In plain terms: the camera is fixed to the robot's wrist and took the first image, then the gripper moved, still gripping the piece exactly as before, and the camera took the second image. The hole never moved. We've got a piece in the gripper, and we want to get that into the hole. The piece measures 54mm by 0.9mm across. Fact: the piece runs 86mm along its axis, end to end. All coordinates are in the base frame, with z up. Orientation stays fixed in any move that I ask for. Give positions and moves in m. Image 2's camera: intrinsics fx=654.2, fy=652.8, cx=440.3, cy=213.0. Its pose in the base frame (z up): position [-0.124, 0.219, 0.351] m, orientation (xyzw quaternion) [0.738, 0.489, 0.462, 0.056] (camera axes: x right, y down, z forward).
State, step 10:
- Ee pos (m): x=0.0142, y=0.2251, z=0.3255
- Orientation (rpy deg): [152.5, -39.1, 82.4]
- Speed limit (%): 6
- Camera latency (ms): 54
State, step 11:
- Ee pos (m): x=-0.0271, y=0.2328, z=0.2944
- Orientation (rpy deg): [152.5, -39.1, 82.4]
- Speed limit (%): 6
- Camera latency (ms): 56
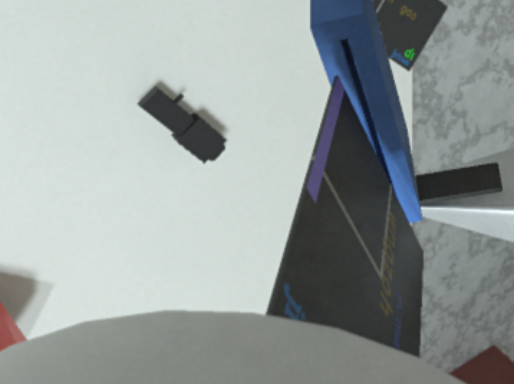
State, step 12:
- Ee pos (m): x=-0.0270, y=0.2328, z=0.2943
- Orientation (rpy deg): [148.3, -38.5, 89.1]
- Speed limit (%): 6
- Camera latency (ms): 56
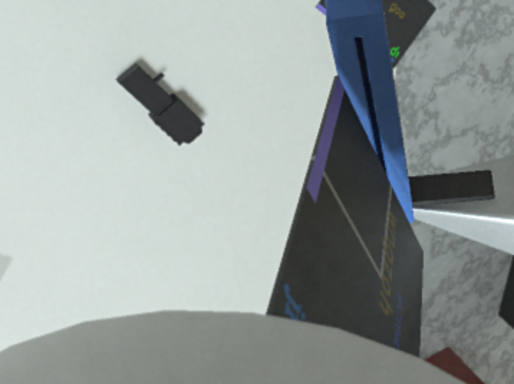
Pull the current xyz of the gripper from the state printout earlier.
x=-0.0270, y=0.2328, z=0.2943
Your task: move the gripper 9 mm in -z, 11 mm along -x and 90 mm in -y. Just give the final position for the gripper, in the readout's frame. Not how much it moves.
x=-0.0380, y=0.1428, z=0.2853
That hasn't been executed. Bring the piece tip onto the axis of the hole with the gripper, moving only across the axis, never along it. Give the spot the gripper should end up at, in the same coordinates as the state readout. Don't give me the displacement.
x=-0.0319, y=0.2325, z=0.2941
